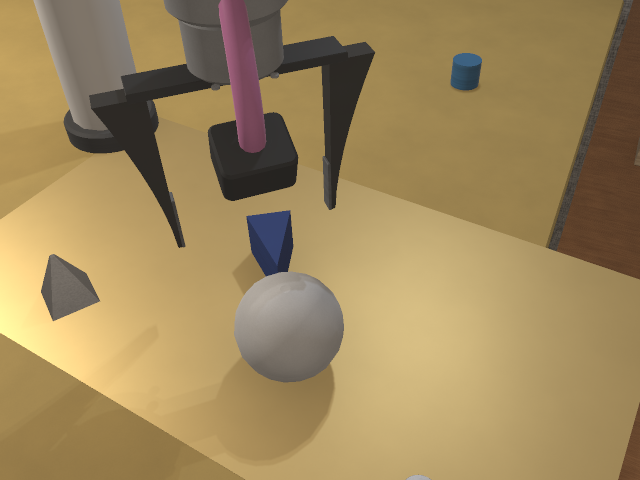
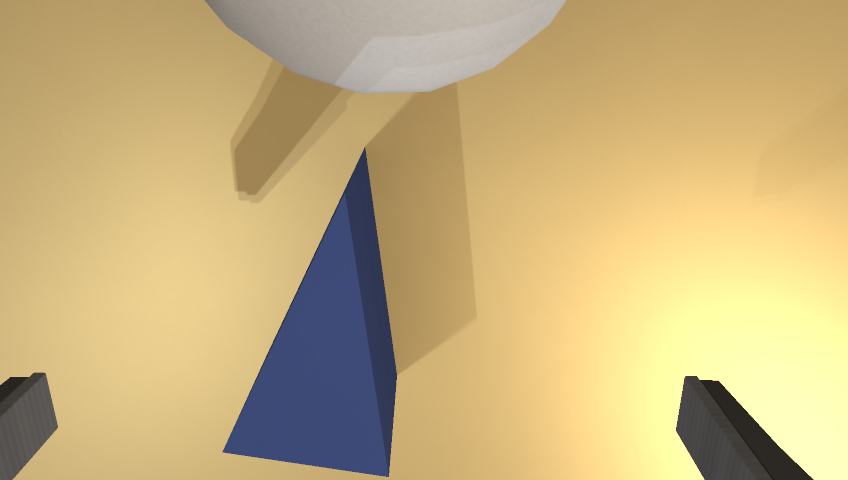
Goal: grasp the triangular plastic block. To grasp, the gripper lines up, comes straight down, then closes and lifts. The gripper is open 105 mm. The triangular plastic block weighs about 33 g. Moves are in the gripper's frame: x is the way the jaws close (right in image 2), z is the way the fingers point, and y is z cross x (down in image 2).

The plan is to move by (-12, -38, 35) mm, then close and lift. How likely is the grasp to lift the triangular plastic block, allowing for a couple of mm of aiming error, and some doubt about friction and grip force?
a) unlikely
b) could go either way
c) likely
b
